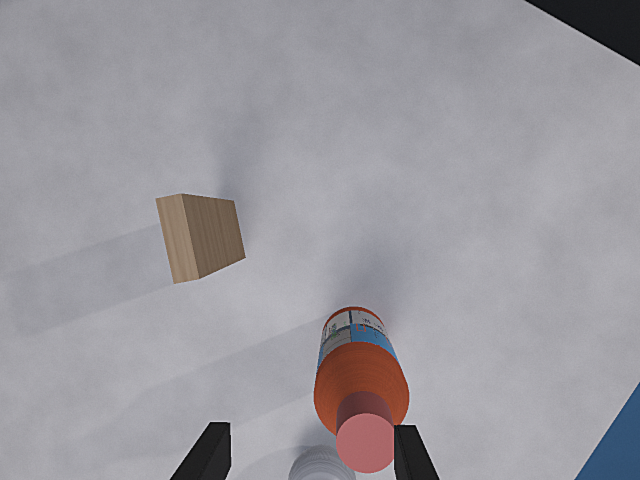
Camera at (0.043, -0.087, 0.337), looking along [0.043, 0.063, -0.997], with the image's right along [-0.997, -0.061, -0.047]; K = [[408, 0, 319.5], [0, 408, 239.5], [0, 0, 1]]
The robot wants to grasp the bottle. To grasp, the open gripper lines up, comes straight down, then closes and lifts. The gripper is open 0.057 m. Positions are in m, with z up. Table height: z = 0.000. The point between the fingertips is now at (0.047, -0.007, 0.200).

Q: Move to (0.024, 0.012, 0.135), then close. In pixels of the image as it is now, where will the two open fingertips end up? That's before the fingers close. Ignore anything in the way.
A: (307, 412) and (420, 413)

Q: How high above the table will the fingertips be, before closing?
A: 0.135 m

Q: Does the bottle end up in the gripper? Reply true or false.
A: true

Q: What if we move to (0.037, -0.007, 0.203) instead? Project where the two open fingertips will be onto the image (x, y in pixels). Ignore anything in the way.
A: (258, 451) and (425, 454)

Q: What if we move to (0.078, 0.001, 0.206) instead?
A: (135, 469) and (301, 473)
